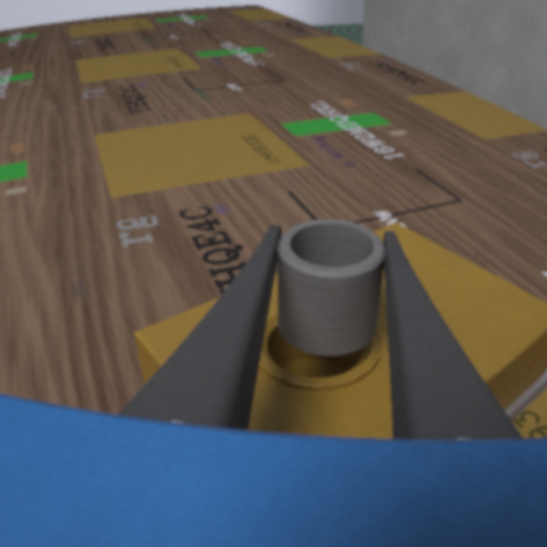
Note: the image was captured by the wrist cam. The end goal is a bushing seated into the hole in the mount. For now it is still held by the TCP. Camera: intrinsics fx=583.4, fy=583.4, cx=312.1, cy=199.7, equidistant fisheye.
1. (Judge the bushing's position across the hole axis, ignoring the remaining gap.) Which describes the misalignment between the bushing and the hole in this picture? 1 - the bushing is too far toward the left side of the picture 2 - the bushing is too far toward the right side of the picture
2

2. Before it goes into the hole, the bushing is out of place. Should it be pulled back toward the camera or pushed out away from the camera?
Pushed out

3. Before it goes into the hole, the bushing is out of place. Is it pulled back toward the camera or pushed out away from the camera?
Pulled back
